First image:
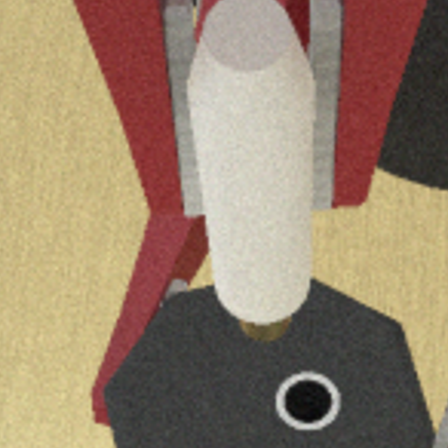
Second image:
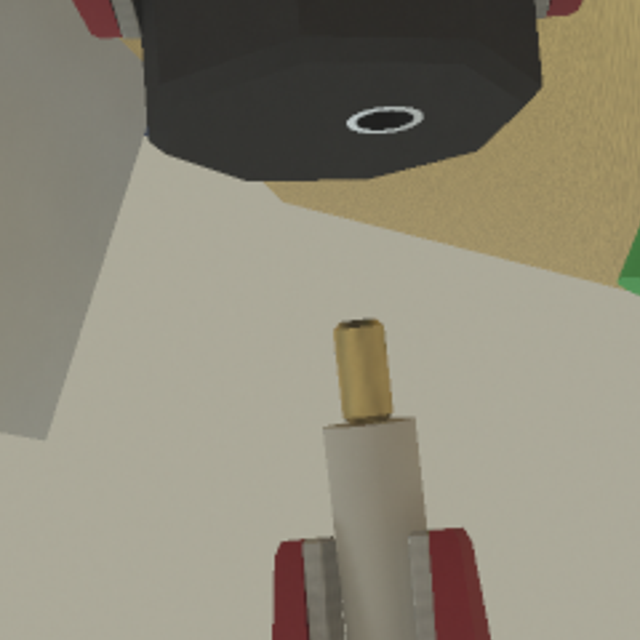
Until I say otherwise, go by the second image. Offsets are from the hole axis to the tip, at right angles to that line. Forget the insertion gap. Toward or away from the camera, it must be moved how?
Toward the camera
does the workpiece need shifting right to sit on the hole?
yes
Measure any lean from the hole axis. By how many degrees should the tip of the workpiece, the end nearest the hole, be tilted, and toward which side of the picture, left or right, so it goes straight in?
2° to the right
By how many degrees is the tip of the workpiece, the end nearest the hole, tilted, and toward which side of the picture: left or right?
2° to the left
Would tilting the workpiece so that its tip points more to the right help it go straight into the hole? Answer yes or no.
yes
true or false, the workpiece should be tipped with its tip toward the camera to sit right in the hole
false
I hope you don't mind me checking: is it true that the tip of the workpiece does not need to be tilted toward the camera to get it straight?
Yes
